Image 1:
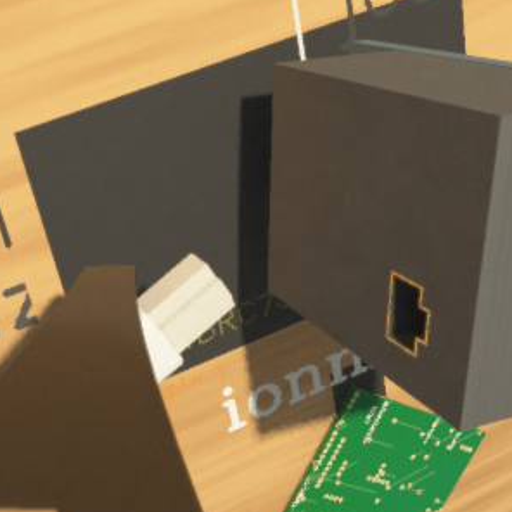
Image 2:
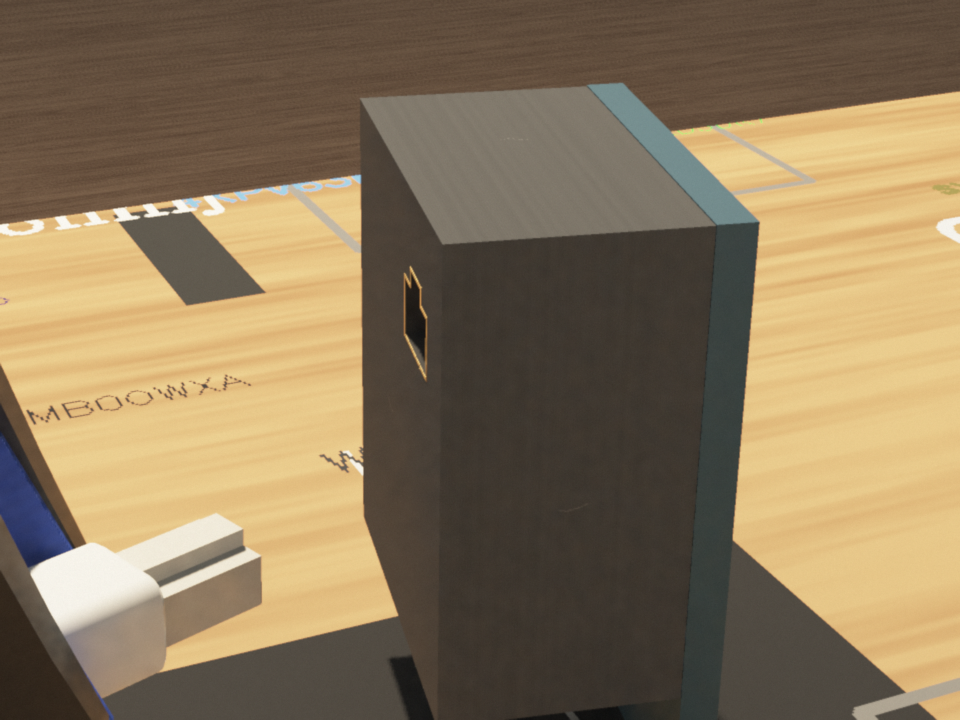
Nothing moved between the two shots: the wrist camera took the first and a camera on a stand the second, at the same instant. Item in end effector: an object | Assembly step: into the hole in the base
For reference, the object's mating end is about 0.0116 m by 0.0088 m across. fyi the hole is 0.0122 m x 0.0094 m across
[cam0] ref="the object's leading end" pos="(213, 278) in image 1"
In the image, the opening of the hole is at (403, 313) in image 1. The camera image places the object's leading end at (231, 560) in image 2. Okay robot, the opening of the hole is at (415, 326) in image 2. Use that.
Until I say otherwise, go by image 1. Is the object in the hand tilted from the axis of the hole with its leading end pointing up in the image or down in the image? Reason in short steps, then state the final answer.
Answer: Leading end at (213, 278)
10 mm back along its center line: (175, 311)
If it were straight, that would be at (166, 287)
The difference has a component of 25.0 px down in the image
At about 5.14 px/mm, that's 25.0 / 5.14 = 4.9 mm
Its rear end leans asin(4.9 / 10) = 29° that way, so its leading end points up in the image
So: Up

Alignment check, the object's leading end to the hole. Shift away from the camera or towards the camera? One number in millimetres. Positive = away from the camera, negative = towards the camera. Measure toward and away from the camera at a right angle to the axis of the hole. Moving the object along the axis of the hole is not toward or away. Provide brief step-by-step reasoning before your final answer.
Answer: Image 1: leading end at (213, 278), hole at (403, 313)
Image 2: leading end at (231, 560), hole at (415, 326)
Let g be the gap along the axis, d the offset away from image 1's camera, and s the offset downward in image 1
s ≈ -13.1 mm
In image 1 it looks 32.5 mm out along the axis: 0.81 g + 0.58 d + 0.03 s = 32.5
In image 2 it looks 26.1 mm across the axis (down is positive): 1.0 d - 0.06 s = 26.1
Solving: g = 22.5 mm, d = 25.3 mm
So: -25.3

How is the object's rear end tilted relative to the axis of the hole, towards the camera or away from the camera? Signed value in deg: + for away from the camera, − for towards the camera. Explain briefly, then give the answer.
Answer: If it were straight, the object would be seen about 66° from end-on
It's seen about 82° from end-on
Its rear end leans 82 - 66 = 16° away from the camera, so its leading end points towards the camera
So: 16

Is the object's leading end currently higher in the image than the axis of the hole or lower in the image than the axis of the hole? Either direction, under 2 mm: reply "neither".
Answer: Higher
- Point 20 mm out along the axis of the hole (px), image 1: (302, 335)
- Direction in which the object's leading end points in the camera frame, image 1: [0.76, -0.64, 0.06]
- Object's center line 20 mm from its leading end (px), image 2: (92, 620)
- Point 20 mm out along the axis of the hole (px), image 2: (242, 339)
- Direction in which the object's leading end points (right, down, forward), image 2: [0.70, -0.27, 0.66]
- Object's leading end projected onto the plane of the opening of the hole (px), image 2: (415, 542)
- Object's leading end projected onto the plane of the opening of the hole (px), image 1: (312, 260)
